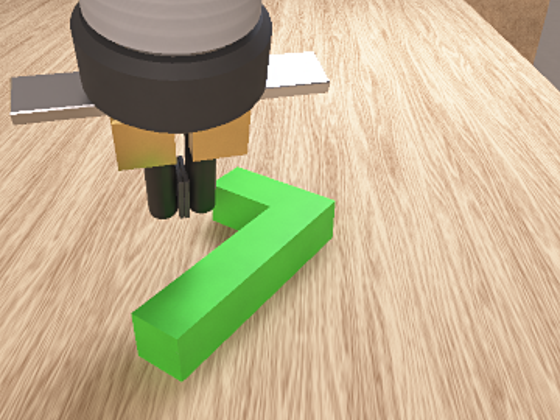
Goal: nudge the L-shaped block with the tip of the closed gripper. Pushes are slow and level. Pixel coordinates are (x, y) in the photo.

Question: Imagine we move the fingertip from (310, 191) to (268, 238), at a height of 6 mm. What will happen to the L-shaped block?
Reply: It slides along with almost no turn.
